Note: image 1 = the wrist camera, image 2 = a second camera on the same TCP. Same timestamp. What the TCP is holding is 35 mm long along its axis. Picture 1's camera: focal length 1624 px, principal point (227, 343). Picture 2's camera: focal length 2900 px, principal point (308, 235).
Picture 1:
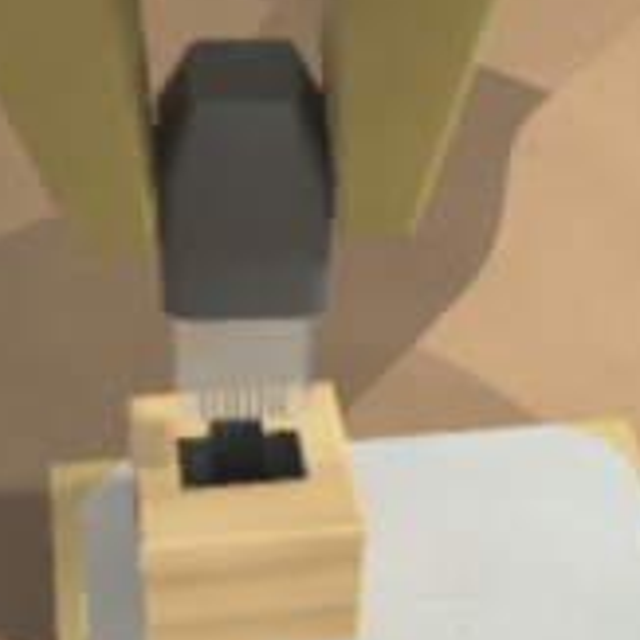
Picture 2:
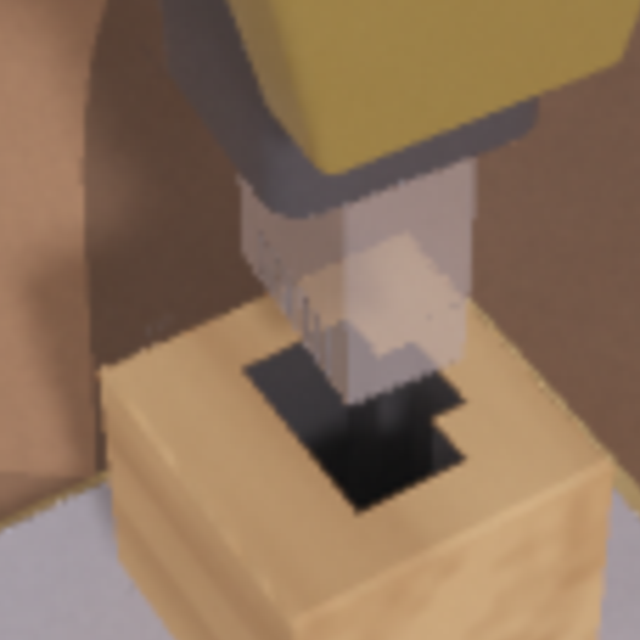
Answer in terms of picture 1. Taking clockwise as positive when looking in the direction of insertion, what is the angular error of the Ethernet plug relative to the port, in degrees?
4°

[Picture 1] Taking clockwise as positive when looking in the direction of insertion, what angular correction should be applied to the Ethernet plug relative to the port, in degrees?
-4°
